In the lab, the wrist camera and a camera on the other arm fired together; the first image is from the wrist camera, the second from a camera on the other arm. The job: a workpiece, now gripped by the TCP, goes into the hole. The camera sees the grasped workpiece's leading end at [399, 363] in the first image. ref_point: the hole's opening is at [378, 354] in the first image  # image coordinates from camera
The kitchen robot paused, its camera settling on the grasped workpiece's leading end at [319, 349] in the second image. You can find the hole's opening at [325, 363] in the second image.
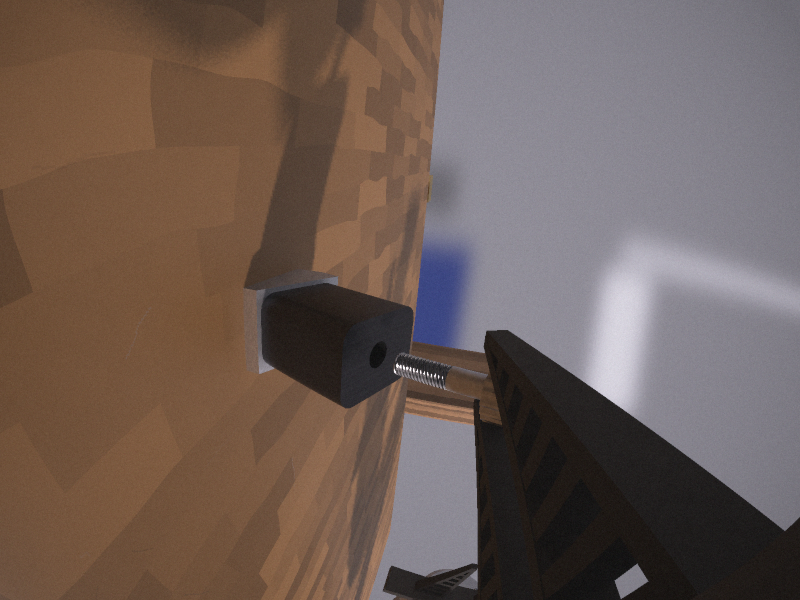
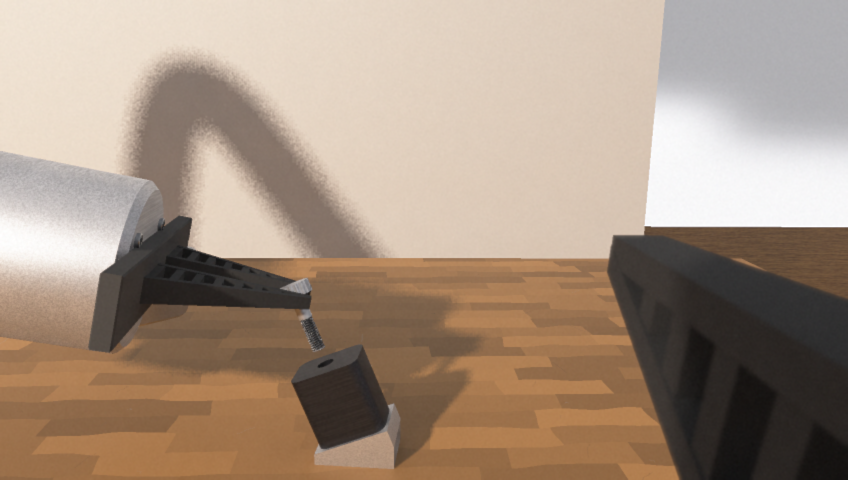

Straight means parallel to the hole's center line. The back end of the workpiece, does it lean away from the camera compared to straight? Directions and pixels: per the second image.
Yes

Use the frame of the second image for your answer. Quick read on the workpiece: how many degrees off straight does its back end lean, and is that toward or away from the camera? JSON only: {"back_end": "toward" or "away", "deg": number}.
{"back_end": "away", "deg": 5.7}

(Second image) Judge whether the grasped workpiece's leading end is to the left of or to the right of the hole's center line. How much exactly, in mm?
left, 0.1 mm

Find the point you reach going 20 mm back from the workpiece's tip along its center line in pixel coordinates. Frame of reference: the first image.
[489, 388]

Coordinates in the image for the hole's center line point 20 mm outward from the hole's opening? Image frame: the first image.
[462, 386]

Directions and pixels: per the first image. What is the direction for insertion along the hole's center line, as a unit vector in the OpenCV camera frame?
[-0.83, -0.23, 0.51]

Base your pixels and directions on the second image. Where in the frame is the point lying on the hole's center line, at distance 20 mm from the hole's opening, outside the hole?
[303, 312]

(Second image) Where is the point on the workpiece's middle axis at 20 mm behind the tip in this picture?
[296, 297]

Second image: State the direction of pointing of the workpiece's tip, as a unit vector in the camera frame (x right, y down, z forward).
[0.38, 0.92, 0.08]

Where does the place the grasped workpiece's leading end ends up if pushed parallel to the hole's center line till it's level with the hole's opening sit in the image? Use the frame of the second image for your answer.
[325, 363]

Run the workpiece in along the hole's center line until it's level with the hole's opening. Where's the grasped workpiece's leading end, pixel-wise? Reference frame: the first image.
[378, 355]

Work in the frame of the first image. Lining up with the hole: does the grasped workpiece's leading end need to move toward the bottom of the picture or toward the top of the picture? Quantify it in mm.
up, 0.1 mm
